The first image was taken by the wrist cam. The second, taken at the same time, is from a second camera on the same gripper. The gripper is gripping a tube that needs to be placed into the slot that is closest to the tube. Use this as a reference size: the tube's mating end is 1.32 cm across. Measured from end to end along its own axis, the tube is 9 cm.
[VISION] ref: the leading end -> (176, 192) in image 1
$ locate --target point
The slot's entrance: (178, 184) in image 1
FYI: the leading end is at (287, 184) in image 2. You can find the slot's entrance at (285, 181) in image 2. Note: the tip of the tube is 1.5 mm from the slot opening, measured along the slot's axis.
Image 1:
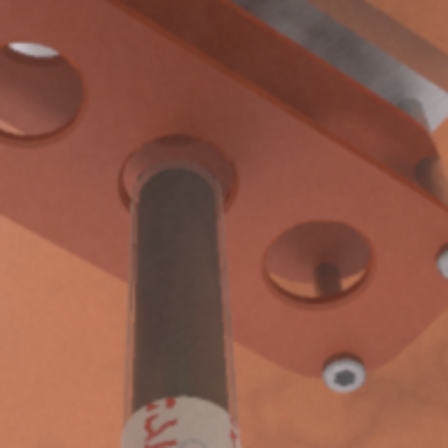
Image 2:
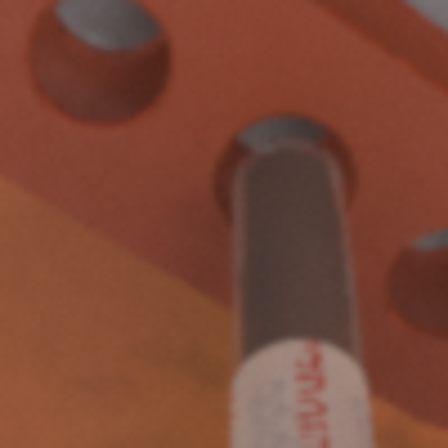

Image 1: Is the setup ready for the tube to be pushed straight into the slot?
Yes. It's lined up and straight, so slide it straight in.
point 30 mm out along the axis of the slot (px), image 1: (181, 333)
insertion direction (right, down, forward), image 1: [-0.02, -0.43, 0.90]
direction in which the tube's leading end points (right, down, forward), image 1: [-0.02, -0.43, 0.90]
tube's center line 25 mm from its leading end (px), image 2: (293, 292)
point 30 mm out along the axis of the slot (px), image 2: (291, 312)
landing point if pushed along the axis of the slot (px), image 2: (287, 178)
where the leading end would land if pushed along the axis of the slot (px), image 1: (176, 186)
